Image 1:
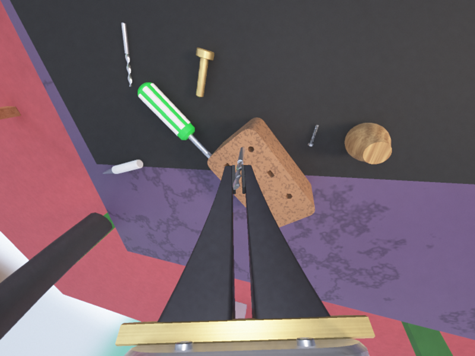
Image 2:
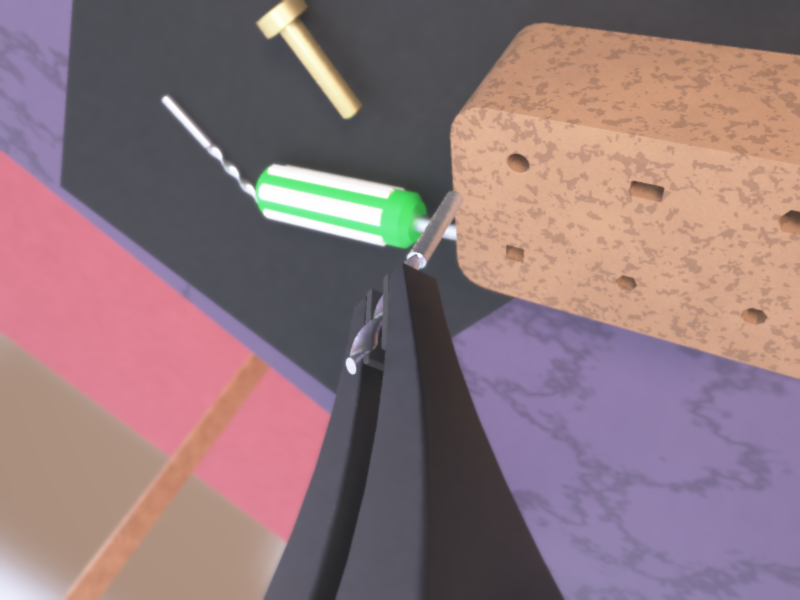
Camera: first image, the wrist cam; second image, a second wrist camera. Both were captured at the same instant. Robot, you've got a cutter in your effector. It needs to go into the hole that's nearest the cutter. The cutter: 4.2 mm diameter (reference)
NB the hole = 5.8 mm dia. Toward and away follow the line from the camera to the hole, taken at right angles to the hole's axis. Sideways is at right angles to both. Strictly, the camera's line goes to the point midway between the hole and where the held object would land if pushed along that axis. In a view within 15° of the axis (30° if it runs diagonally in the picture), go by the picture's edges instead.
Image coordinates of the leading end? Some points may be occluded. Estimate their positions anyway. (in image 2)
[455, 197]
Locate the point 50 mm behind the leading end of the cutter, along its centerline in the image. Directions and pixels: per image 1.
[237, 180]
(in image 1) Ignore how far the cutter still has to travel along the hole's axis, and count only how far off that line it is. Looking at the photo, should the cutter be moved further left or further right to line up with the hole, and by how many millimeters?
Further right, 6 mm
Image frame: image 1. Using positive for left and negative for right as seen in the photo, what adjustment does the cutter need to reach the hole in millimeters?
-6 mm
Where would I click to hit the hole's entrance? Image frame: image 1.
[250, 149]
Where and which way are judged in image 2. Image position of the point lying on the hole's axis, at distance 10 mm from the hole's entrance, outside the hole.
[503, 188]
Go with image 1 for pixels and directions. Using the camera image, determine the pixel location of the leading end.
[242, 149]
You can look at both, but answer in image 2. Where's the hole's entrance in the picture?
[517, 164]
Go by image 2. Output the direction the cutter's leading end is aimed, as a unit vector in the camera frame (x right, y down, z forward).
[0.38, -0.62, 0.69]
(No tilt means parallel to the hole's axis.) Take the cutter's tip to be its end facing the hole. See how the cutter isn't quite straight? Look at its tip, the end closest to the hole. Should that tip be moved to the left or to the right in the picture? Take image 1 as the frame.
Right
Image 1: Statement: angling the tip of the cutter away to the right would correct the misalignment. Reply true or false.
true
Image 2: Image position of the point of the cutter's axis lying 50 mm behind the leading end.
[368, 337]
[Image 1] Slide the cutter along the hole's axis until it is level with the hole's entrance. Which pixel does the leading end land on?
[247, 141]
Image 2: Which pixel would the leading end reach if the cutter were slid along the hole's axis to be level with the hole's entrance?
[487, 149]
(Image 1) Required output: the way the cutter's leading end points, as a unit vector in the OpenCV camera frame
[0.08, -0.50, 0.86]
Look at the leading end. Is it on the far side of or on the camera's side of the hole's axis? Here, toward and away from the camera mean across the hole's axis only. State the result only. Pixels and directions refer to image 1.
Camera's side
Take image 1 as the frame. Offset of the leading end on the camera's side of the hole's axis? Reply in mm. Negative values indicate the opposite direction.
+6
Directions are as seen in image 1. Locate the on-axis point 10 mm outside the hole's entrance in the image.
[248, 153]
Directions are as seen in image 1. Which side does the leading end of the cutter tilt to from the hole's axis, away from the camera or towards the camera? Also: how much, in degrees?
Away, 5 deg
